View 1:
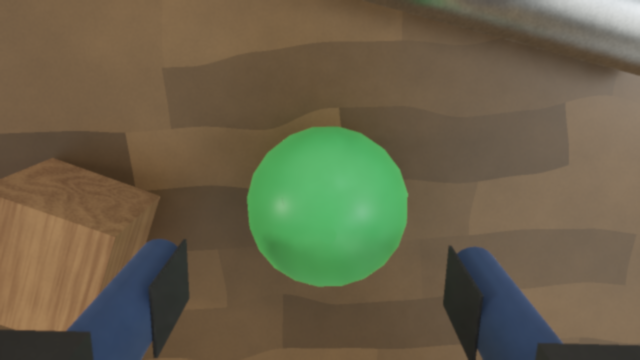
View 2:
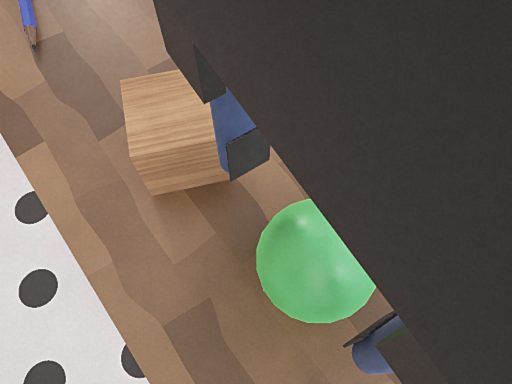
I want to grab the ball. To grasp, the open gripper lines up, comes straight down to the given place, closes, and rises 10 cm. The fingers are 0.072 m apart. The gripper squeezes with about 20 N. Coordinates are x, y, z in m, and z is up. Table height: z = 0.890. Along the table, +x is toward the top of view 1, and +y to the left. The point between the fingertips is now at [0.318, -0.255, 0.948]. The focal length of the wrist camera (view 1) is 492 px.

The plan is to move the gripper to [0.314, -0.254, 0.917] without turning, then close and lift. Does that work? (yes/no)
yes

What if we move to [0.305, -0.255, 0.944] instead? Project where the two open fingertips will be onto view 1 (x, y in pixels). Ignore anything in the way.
[194, 302] and [439, 308]

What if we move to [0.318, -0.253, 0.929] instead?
[197, 243] and [424, 249]

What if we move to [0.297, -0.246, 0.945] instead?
[167, 329] and [410, 335]

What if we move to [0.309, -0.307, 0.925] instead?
[366, 263] and [585, 268]
